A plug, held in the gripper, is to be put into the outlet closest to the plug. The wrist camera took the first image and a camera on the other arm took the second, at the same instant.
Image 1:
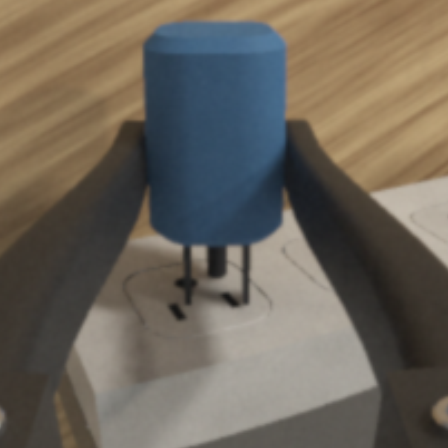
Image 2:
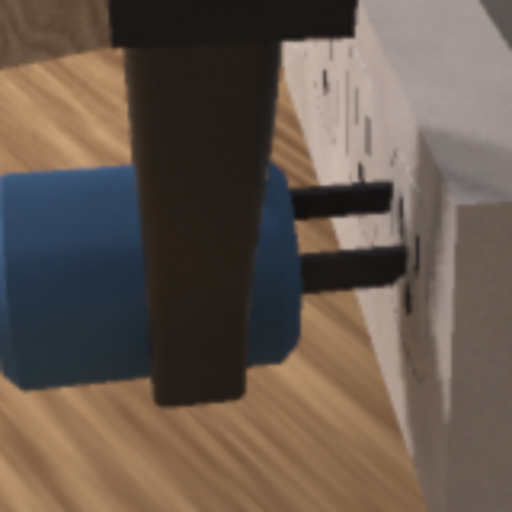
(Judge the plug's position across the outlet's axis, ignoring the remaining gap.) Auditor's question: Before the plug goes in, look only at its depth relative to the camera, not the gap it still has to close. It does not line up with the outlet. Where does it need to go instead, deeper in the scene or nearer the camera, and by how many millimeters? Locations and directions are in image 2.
Nearer the camera, 4.7 mm
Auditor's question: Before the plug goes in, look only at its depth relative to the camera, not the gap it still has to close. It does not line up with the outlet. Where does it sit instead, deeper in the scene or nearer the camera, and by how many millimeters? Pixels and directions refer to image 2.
Deeper in the scene, 4.7 mm
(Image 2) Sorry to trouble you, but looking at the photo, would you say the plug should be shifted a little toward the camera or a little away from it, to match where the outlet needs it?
toward
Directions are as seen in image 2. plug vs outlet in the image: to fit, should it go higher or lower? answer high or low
low
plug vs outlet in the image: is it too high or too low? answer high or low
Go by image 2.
high
